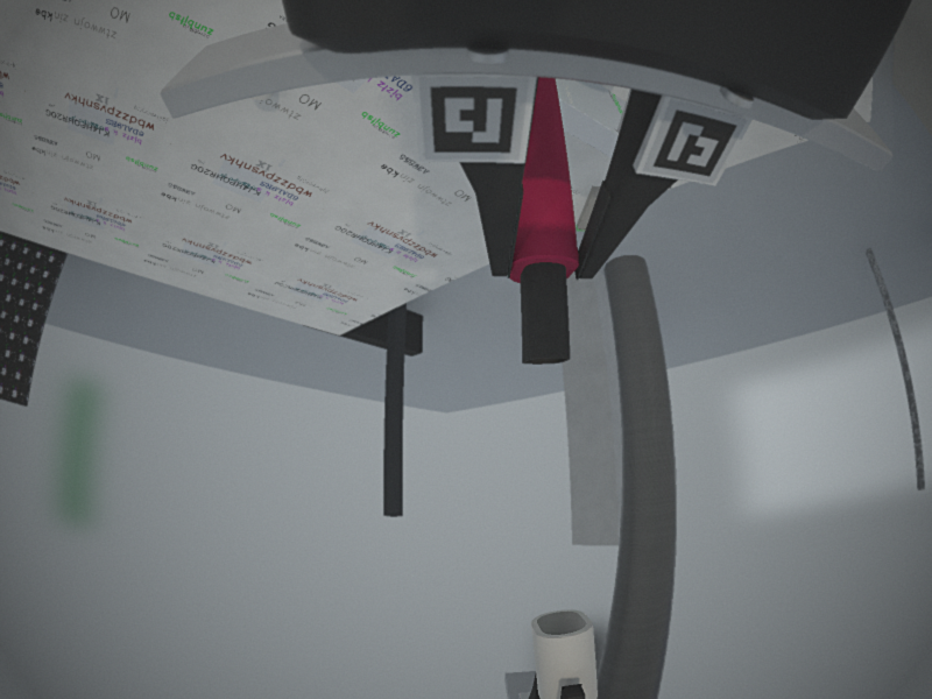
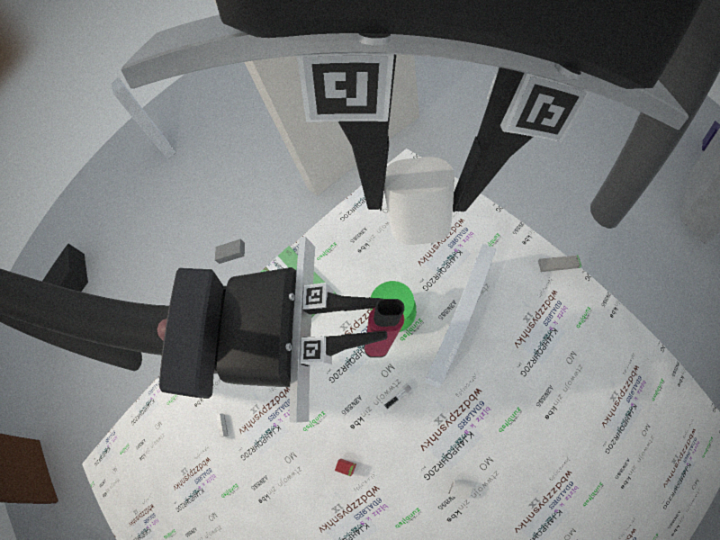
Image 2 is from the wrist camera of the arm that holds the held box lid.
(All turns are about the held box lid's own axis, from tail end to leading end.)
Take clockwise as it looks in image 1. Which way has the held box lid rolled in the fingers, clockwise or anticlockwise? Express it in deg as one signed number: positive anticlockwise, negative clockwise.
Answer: 1
